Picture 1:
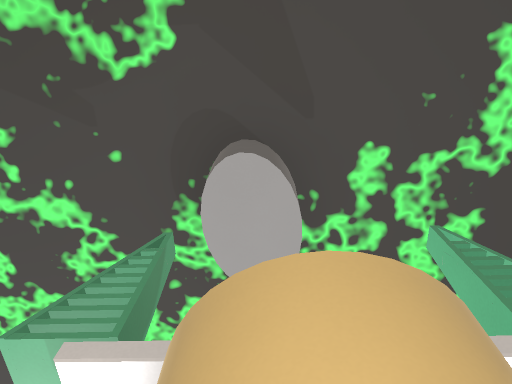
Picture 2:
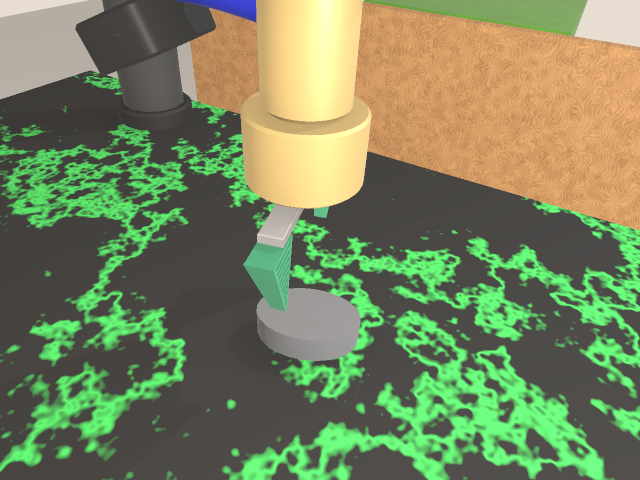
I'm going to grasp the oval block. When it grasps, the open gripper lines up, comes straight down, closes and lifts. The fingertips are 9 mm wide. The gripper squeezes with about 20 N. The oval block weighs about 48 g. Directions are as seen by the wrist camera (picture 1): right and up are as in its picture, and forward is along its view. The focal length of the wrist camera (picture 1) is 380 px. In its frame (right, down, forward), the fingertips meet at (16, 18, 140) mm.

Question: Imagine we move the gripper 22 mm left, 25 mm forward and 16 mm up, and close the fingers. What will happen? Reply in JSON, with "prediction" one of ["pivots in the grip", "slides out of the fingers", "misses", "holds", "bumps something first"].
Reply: {"prediction": "misses"}
